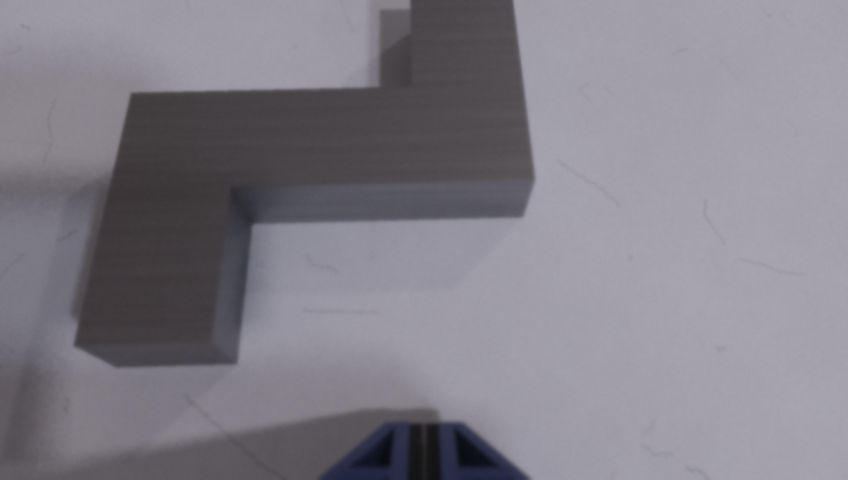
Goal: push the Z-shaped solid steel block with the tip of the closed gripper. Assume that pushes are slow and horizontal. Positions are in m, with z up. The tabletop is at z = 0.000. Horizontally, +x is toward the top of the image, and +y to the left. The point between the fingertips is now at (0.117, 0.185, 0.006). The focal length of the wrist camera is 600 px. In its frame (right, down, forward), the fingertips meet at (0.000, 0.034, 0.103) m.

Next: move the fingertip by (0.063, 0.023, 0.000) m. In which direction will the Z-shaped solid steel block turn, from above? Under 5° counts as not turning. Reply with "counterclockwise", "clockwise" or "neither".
neither

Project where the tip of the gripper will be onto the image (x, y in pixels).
(315, 134)

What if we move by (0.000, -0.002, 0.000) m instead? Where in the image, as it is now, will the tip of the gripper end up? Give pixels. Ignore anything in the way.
(438, 441)
